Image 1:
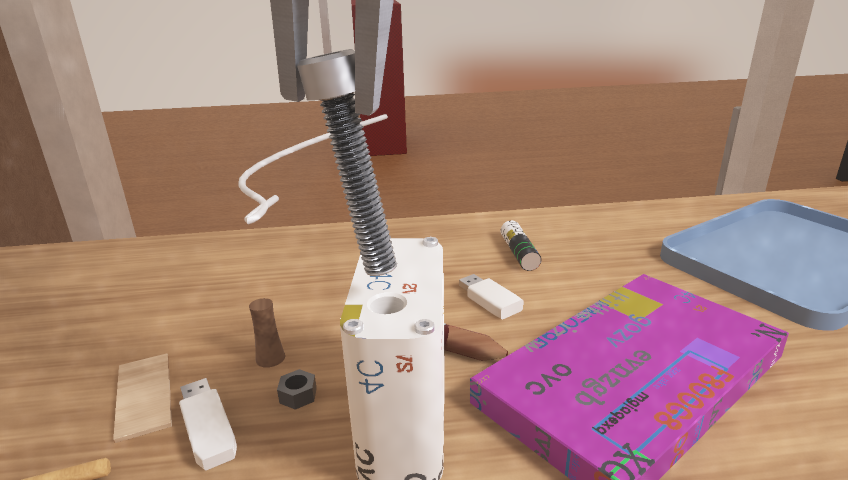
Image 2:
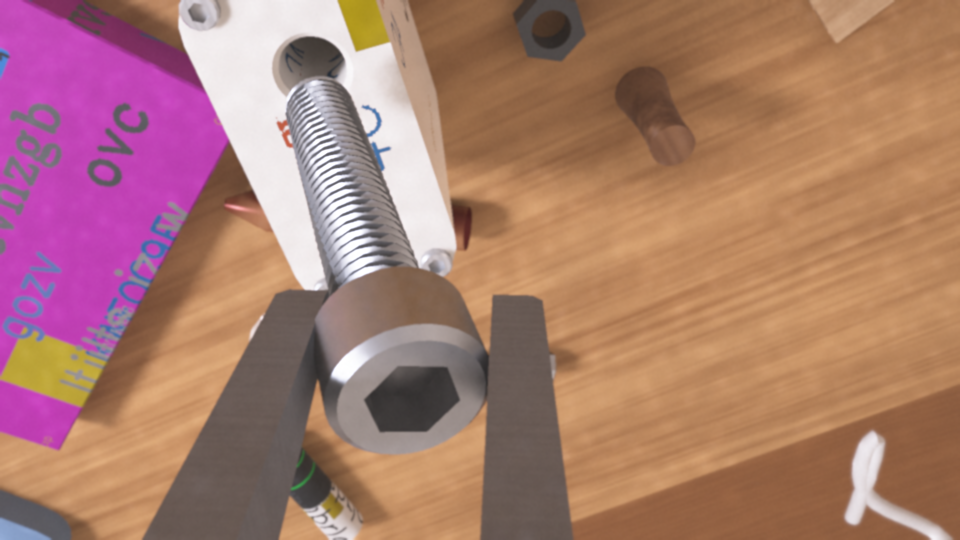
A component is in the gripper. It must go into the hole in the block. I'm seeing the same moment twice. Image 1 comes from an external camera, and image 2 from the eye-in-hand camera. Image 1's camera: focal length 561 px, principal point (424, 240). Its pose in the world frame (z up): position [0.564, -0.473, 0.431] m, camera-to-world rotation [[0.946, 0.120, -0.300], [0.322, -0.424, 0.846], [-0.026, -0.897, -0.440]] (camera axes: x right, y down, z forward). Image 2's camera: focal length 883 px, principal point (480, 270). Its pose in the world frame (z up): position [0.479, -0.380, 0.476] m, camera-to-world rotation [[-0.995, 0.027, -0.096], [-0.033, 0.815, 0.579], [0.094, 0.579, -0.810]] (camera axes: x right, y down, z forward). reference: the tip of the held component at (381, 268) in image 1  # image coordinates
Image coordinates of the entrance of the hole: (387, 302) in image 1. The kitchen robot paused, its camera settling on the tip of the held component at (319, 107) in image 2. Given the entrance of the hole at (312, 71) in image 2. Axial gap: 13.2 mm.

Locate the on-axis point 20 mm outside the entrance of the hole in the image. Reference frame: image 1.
(383, 253)
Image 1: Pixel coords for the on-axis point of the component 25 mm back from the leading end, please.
(364, 203)
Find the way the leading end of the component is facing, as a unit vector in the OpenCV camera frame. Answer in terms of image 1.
[0.20, 0.91, 0.37]
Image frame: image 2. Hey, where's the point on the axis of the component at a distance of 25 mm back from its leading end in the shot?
(341, 178)
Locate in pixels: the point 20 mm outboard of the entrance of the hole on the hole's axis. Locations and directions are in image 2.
(305, 119)
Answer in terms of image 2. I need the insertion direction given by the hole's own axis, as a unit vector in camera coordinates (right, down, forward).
[-0.09, -0.58, 0.81]
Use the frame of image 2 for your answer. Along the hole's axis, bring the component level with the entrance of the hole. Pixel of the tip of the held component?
(322, 76)
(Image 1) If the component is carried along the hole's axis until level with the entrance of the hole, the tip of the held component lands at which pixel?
(383, 300)
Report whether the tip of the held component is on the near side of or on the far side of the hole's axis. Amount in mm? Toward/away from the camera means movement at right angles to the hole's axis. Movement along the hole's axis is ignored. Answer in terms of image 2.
far side, 0.6 mm
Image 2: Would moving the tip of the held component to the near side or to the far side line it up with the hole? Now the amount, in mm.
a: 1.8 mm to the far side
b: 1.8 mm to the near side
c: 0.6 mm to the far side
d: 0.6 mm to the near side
d
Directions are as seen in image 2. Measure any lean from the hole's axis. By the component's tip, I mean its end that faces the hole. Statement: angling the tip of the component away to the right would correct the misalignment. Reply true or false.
true
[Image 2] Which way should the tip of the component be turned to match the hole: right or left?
Right
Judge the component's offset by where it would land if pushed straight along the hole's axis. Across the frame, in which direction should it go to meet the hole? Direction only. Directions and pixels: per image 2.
left
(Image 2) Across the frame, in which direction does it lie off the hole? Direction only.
right
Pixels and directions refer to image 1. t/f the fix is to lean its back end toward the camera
true
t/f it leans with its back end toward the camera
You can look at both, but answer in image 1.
false
